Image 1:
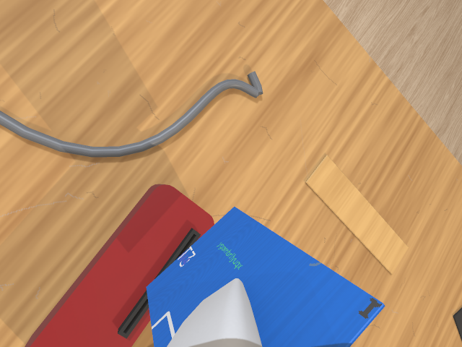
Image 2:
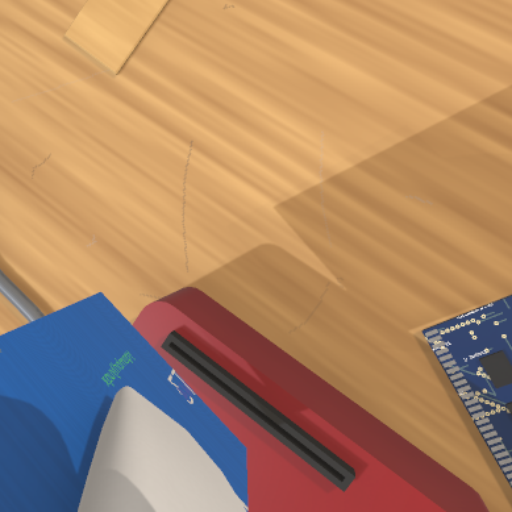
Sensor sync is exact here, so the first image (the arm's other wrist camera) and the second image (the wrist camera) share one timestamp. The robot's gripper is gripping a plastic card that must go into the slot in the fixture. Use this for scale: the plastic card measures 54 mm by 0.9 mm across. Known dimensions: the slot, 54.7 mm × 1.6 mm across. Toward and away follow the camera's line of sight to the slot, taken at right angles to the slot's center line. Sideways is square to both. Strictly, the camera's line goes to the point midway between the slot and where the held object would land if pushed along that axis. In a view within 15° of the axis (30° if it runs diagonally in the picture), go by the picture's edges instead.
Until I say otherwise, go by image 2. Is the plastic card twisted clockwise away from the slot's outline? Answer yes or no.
Yes
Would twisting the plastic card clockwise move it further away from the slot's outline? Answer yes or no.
Yes
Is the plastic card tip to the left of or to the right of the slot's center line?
Left
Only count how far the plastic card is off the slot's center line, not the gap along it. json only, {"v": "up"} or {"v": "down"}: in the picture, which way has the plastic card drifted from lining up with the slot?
{"v": "up"}
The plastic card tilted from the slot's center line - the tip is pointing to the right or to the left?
Left
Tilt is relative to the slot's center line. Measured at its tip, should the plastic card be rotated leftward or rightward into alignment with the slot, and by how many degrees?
Rightward, 9°
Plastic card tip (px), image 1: (192, 245)
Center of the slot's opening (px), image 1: (161, 281)
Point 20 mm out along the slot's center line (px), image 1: (166, 297)
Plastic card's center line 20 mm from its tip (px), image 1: (203, 263)
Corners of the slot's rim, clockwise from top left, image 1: (193, 234), (195, 236), (127, 332), (124, 330)
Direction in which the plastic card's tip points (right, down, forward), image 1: [-0.34, -0.12, 0.93]
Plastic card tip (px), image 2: (169, 367)
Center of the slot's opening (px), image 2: (251, 407)
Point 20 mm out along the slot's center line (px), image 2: (240, 436)
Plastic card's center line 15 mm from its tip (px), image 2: (161, 384)
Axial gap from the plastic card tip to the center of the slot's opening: 1.10 cm
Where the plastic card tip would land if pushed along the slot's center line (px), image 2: (180, 357)
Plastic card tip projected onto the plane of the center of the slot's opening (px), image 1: (187, 241)
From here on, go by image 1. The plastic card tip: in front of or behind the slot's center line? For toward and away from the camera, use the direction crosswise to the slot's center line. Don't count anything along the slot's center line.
In front
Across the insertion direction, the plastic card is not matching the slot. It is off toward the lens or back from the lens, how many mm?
Toward the lens, 9.9 mm.
